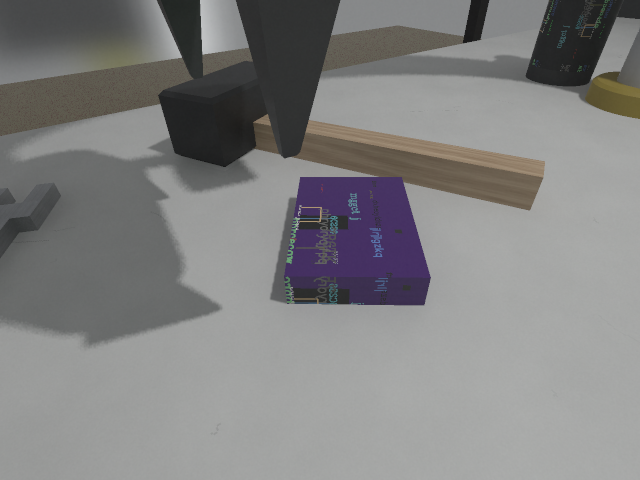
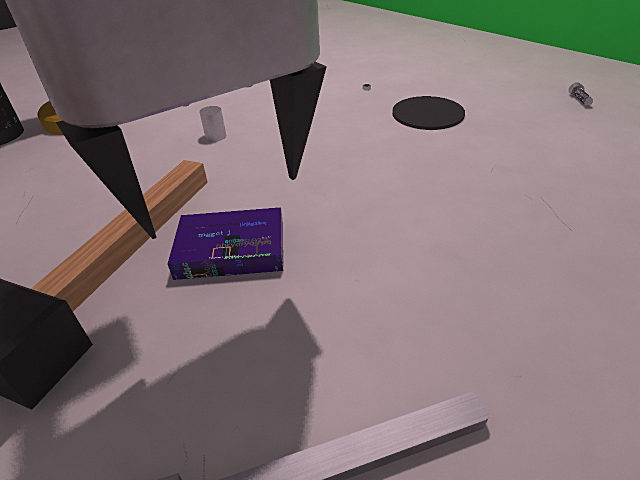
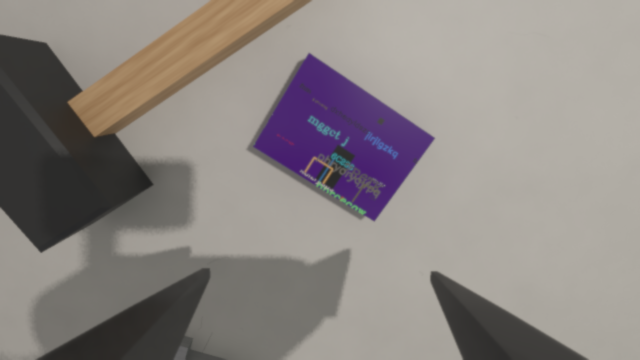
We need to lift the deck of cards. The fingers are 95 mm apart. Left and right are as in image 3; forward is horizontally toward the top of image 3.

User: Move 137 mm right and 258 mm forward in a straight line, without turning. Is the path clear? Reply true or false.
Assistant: true
